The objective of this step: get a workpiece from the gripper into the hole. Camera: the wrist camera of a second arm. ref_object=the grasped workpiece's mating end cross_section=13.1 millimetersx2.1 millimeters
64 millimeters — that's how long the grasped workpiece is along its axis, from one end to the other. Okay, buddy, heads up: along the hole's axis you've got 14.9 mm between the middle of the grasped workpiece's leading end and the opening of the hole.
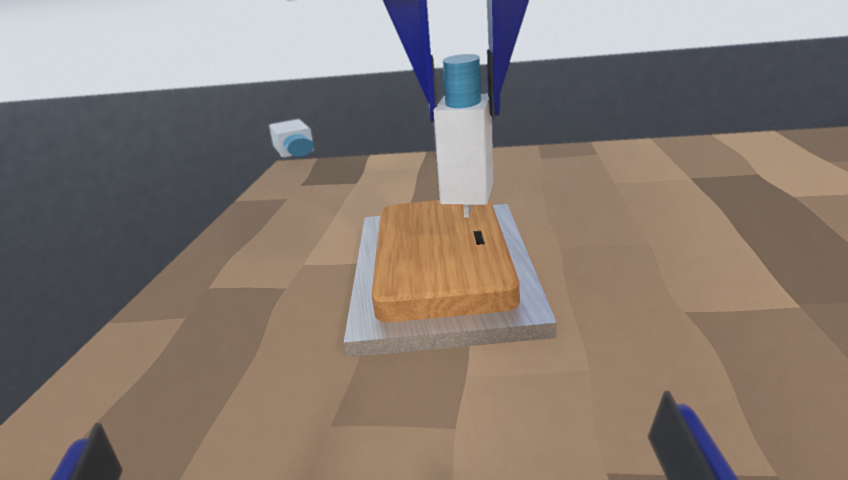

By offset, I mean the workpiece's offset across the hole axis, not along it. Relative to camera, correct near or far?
Far
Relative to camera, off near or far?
Near
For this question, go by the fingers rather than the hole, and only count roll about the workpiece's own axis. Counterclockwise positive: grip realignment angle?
+13.1°
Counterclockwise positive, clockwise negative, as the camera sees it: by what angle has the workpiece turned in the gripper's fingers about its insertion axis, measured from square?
-13.1°
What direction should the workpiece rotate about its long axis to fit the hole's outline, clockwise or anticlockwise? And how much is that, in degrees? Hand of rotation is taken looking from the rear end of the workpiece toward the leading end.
13.1° anticlockwise
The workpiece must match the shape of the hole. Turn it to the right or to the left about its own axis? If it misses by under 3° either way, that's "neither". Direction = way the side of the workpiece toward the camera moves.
right
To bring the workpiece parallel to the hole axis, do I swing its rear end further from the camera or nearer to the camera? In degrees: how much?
0.7° further
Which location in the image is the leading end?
(468, 211)
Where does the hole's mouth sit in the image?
(478, 237)
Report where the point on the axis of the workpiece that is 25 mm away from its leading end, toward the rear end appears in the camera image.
(465, 155)
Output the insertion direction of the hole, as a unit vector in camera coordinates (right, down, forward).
[0.09, 0.90, 0.42]
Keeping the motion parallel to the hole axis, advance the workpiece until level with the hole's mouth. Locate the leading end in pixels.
(470, 242)
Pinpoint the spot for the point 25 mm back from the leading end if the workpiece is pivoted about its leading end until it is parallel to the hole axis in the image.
(464, 155)
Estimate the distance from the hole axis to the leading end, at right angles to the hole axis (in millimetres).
6.2
